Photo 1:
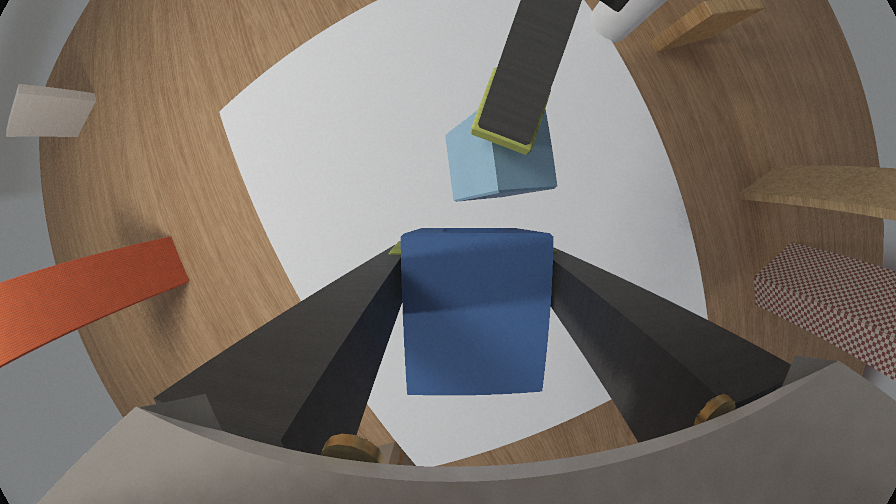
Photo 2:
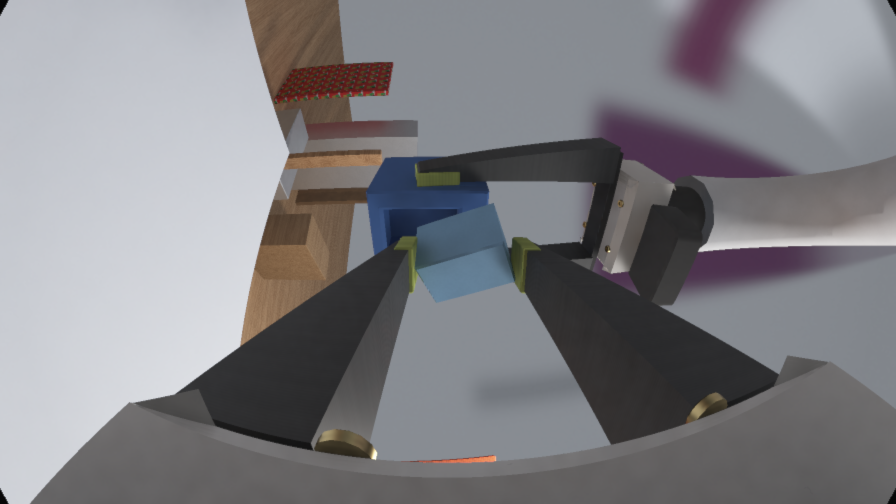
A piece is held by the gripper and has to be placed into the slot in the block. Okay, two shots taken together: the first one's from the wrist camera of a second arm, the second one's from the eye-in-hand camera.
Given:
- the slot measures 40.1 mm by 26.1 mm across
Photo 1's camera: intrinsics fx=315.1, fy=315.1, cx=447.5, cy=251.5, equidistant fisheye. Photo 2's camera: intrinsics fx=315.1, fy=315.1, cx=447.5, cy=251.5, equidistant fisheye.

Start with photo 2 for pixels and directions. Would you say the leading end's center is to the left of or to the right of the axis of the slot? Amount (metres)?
Right, 0.0216 m

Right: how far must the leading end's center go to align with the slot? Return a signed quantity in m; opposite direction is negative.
-0.0216

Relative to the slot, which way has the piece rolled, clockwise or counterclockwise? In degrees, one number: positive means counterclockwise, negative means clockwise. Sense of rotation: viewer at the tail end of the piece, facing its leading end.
21

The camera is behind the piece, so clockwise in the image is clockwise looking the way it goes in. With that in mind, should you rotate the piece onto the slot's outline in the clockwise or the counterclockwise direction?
Rotate it in the clockwise direction.

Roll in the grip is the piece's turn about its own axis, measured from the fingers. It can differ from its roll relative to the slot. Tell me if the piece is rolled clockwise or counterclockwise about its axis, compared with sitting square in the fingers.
Counterclockwise

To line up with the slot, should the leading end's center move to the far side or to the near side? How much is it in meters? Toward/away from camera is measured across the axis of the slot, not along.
Far side, 0.0079 m

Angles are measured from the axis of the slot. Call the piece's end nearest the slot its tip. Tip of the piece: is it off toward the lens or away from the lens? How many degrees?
Toward the lens, 7°
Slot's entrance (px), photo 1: (477, 229)
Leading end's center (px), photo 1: (501, 195)
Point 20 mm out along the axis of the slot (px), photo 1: (476, 185)
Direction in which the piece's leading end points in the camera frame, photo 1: [0.12, 0.99, 0.12]
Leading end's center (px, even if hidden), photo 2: (462, 233)
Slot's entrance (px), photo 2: (421, 232)
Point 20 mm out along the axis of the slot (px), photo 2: (418, 252)
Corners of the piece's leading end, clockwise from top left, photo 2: (419, 227), (492, 203), (503, 239), (437, 259)
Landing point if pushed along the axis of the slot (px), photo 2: (461, 220)
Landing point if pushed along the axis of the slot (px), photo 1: (501, 231)

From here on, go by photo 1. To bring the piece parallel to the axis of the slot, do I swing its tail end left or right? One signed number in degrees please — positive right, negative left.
7
